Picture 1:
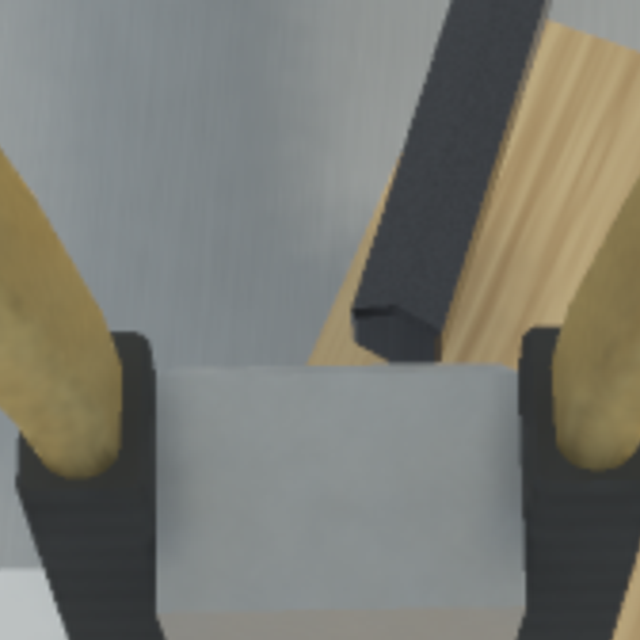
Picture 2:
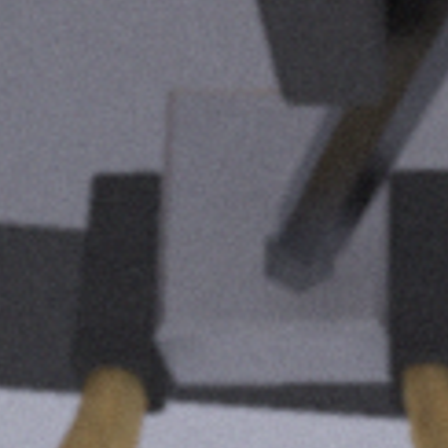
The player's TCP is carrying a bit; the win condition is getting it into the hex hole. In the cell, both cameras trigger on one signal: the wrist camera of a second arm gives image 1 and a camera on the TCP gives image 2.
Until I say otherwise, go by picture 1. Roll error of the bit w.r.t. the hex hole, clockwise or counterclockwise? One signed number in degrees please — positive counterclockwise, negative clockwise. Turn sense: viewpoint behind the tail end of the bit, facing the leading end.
-2

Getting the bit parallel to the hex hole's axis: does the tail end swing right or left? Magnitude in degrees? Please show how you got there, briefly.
Leading end at [394, 341]
20 mm back along its center line: [475, 87]
If it were straight, that would be at [388, 65]
The difference has a component of 87.2 px right
At about 14.71 px/mm, that's 87.2 / 14.71 = 5.9 mm
Its tail end leans asin(5.9 / 20) = 17° that way, so its leading end points left
Answer: 17° left

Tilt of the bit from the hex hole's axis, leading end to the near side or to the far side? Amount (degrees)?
4° to the near side

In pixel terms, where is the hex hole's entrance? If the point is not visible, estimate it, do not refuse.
[377, 410]

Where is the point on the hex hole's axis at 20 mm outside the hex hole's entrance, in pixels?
[371, 130]

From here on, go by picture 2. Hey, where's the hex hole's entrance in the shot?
[299, 257]

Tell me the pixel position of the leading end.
[308, 233]

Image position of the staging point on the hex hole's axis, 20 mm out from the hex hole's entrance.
[279, 169]

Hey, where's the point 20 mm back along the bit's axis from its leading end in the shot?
[363, 132]

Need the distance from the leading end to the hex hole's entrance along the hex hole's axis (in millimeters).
5.0

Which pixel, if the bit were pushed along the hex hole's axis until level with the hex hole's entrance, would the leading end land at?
[312, 253]

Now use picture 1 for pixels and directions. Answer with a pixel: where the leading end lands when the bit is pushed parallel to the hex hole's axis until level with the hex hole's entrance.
[396, 413]
